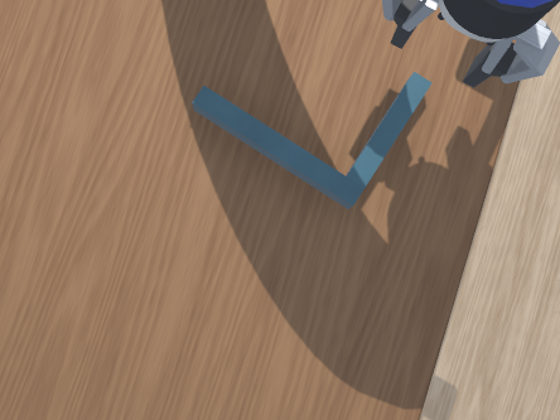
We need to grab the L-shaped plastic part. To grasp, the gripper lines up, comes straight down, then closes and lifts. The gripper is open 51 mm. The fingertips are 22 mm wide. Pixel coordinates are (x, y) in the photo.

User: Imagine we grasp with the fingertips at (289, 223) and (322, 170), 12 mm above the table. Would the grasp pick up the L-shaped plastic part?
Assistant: No.
